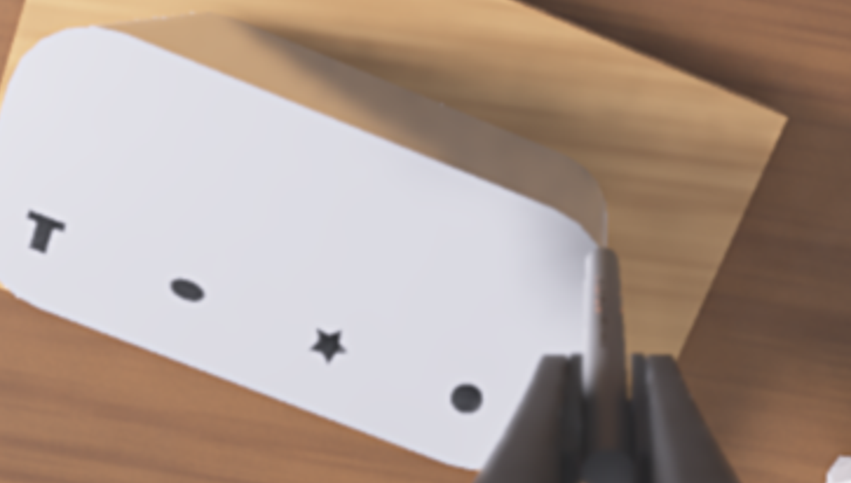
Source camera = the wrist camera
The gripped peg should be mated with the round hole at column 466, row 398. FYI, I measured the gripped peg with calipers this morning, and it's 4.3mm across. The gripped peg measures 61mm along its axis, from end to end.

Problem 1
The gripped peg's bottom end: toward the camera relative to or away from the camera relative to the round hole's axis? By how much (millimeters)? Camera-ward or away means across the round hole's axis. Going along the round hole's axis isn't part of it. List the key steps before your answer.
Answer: Tip at x=602, y=263, round hole at x=466, y=398
Gap along the axis ≈ 9.1 mm
Pushed straight in, it lands at x=602, y=246
Its miss has a component of 174.0 px toward the camera
Scale that way ≈ 6.9 px/mm
Offset = 174.0 / 6.9 = 25.2 mm
So: 25.2 mm toward
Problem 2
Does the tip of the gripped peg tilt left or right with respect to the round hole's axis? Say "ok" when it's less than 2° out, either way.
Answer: ok
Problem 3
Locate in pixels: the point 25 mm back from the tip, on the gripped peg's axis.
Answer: x=604, y=325
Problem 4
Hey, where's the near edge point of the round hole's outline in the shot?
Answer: x=469, y=383
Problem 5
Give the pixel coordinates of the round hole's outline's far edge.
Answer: x=464, y=414
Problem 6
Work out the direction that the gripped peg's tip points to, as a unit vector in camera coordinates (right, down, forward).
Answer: [-0.01, -0.26, 0.97]
